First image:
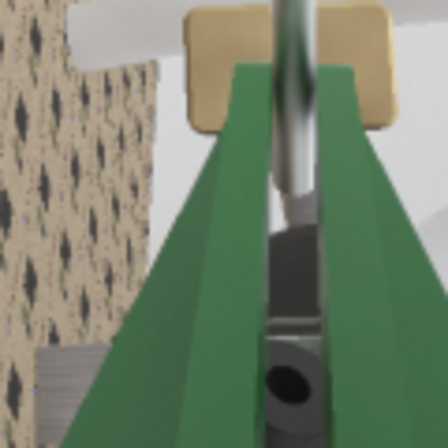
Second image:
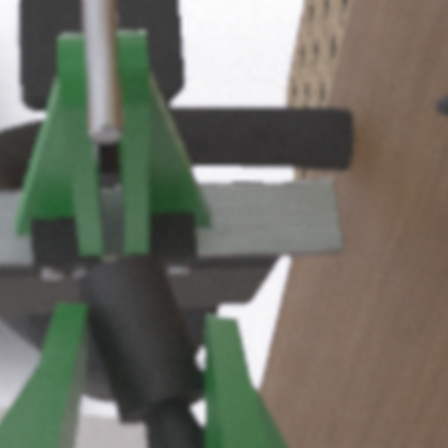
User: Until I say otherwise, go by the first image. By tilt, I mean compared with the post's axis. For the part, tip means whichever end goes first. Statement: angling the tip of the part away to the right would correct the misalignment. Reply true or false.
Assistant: false

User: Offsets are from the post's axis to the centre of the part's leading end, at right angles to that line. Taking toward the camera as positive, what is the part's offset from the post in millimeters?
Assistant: 17.5 mm

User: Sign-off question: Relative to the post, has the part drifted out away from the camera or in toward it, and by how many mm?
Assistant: In toward the camera, 17.5 mm

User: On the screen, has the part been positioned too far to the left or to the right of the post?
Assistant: It has been positioned too far to the left.

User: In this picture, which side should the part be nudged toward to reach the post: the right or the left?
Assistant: It should be nudged toward the right.

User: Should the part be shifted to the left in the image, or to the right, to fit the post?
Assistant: It should be shifted to the right.
